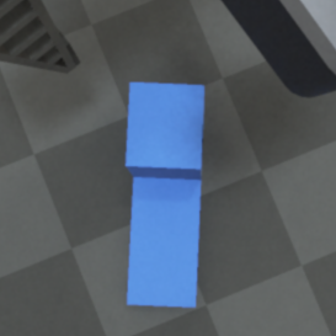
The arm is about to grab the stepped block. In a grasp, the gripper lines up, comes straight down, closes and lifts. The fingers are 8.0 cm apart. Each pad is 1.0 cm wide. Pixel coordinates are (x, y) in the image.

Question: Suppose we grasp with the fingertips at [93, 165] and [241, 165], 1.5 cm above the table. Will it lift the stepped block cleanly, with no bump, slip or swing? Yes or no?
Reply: Yes
